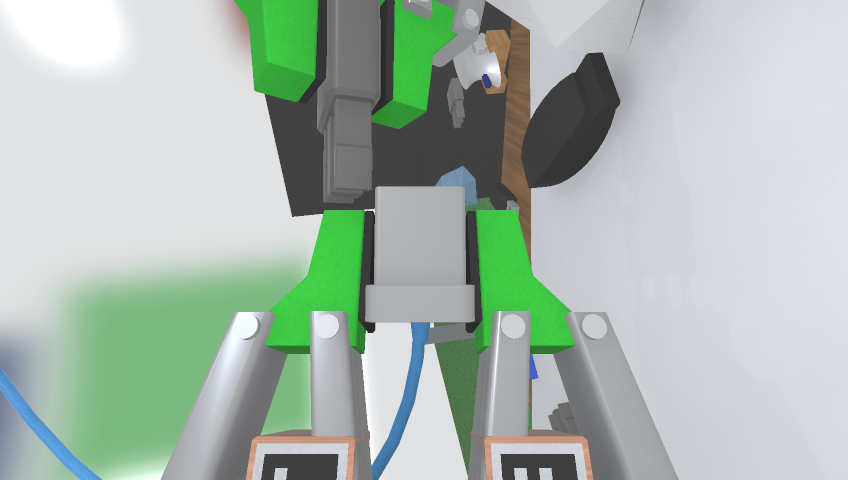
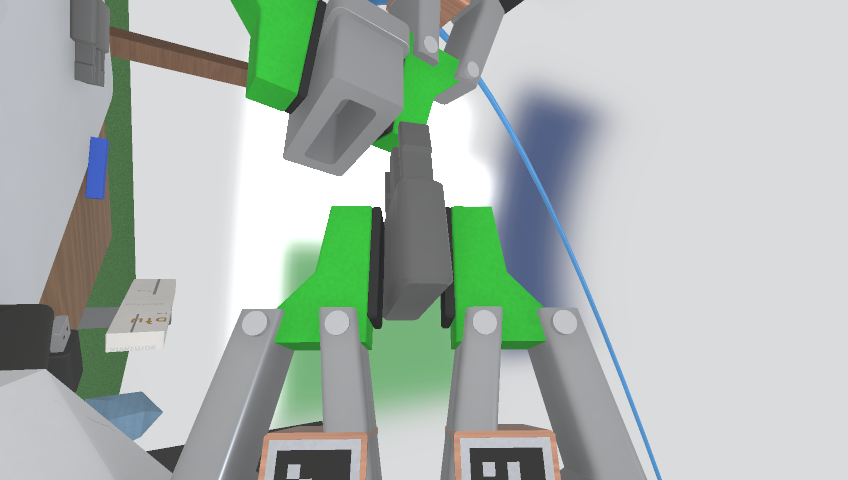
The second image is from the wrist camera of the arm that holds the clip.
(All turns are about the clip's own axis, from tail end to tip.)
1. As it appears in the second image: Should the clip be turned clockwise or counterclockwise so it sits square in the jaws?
counterclockwise

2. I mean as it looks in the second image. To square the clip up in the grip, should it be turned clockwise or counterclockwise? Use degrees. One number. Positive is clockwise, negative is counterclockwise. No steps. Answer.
-13

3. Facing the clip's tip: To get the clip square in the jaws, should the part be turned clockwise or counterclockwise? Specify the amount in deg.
clockwise, 13°

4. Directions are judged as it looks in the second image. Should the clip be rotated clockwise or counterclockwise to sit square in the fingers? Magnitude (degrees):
counterclockwise, 13°
